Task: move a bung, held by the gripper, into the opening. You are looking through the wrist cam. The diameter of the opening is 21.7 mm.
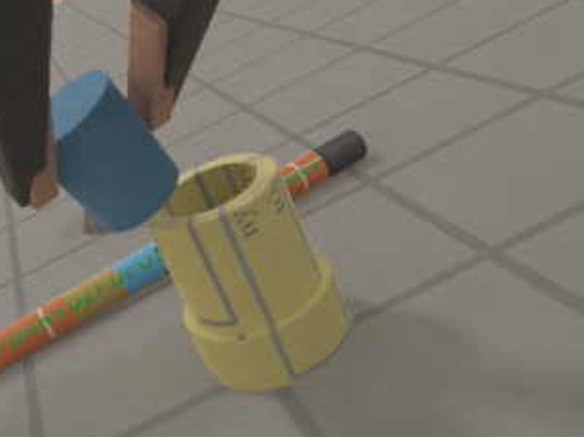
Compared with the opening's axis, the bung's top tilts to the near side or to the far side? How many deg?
Near side, 9°

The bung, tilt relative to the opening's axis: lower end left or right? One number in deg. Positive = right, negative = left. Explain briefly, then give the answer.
Lower end at [140, 196]
20 mm back along its center line: [81, 131]
If it were straight, that would be at [100, 113]
The difference has a component of 23.6 px left
At about 4.92 px/mm, that's 23.6 / 4.92 = 4.8 mm
Its top leans asin(4.8 / 20) = 14° that way, so its lower end points right
Final answer: +14

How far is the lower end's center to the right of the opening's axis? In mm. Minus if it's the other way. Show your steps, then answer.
Lower end at [140, 196], opening at [208, 188]
Gap along the axis ≈ 4.8 mm
Pushed straight in, it lands at [149, 215]
Its miss has a component of 63.9 px left
Scale that way ≈ 4.72 px/mm
Offset = 63.9 / 4.72 = 13.5 mm
Final answer: -13.5
